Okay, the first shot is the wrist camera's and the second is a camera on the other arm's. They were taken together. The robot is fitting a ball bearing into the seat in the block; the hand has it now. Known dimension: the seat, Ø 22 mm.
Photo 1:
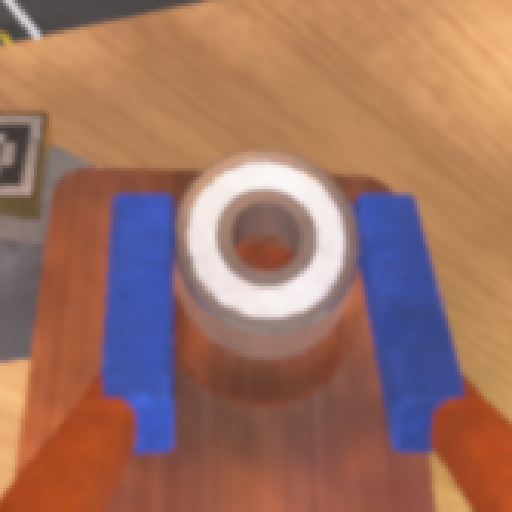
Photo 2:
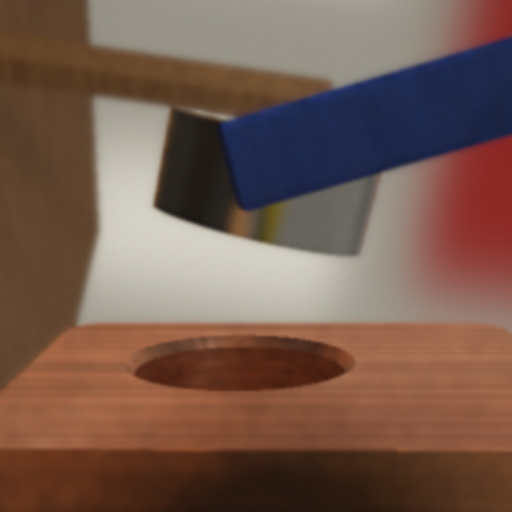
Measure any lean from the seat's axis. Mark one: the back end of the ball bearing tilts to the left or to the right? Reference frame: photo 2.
right

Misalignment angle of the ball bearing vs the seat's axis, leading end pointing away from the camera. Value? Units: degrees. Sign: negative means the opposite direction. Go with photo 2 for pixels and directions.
1

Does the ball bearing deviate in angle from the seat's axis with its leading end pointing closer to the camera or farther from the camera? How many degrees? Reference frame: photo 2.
Farther, 1°
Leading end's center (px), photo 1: [263, 265]
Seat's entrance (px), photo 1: [258, 313]
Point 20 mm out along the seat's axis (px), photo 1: [264, 219]
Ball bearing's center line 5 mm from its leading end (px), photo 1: [264, 250]
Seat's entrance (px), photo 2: [239, 360]
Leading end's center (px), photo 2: [257, 228]
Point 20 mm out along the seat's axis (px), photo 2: [236, 160]
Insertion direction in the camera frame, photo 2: [0.00, 0.94, 0.33]
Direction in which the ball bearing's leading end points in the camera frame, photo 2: [-0.22, 0.92, 0.33]
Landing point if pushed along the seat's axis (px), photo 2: [258, 359]
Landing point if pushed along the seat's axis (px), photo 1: [258, 327]
